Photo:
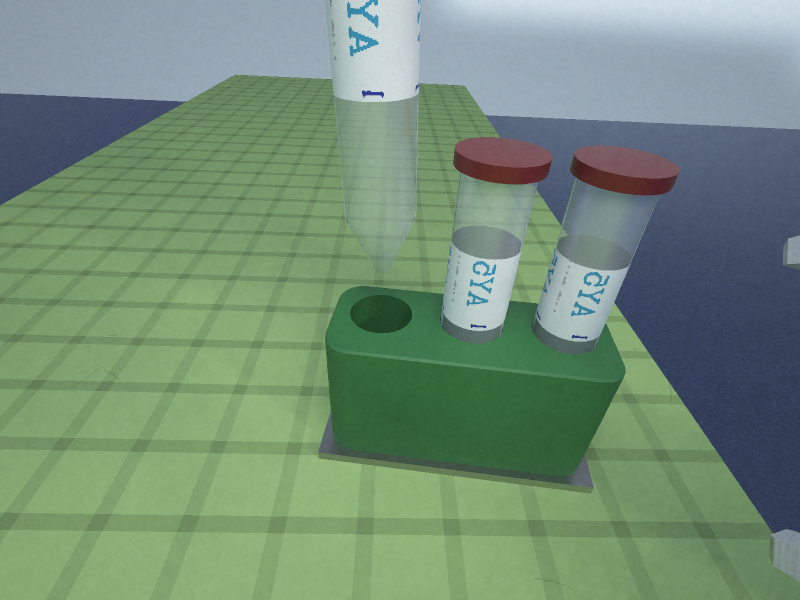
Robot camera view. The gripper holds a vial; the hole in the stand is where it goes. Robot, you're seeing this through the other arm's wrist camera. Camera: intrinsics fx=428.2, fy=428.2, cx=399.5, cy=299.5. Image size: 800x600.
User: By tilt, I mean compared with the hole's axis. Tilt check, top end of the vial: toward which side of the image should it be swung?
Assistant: Right
